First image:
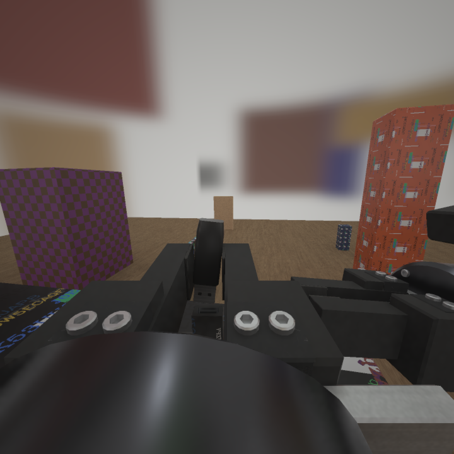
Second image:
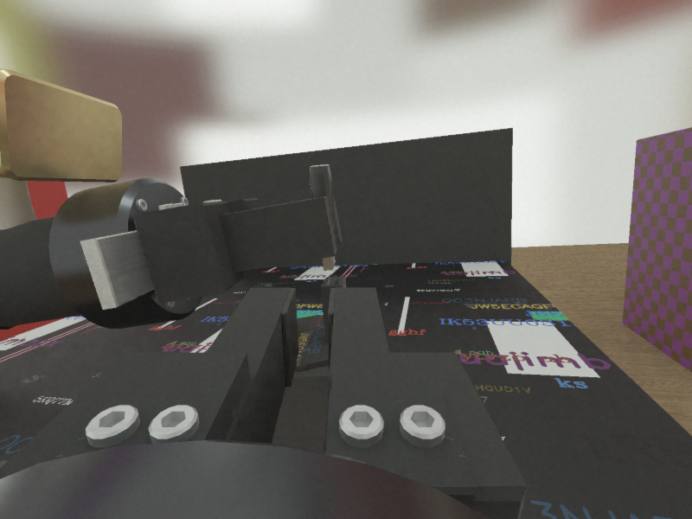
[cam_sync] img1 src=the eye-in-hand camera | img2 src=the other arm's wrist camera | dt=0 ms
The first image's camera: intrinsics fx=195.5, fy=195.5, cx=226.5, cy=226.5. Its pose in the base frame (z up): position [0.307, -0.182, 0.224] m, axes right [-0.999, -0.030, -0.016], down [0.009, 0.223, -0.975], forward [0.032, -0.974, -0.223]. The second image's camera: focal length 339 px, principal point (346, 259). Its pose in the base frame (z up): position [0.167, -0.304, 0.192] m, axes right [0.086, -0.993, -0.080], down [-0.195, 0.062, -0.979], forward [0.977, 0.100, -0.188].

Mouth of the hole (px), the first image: (207, 310)
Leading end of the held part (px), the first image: (204, 301)
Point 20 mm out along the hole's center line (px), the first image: (206, 278)
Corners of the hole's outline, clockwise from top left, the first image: (197, 307), (219, 307), (218, 313), (196, 313)
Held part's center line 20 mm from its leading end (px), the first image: (207, 268)
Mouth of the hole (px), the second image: (333, 281)
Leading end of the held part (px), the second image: (329, 266)
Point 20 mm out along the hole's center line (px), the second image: (329, 239)
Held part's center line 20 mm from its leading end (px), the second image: (325, 225)
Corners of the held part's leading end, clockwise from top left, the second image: (326, 262), (335, 262), (333, 270), (323, 270)
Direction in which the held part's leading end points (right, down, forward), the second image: [0.08, 0.95, 0.31]
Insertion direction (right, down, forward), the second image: [0.08, 0.98, 0.19]
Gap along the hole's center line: 7.0 mm
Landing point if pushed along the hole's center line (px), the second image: (330, 280)
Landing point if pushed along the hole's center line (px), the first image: (204, 311)
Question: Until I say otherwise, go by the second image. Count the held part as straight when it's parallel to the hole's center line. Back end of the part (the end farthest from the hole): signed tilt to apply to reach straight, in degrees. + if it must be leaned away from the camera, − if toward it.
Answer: 7°
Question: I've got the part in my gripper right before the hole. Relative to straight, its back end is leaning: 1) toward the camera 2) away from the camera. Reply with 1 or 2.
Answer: 1
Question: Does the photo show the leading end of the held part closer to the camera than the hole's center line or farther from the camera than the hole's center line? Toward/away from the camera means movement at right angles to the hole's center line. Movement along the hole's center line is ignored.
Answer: Farther
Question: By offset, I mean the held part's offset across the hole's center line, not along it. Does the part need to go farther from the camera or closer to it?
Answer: Closer to the camera, by 1.8 mm.
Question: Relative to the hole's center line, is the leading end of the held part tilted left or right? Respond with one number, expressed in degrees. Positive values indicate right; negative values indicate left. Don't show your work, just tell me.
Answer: 0
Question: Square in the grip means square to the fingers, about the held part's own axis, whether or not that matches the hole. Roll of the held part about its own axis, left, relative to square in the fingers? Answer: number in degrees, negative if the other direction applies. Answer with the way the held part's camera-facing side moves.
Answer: 0
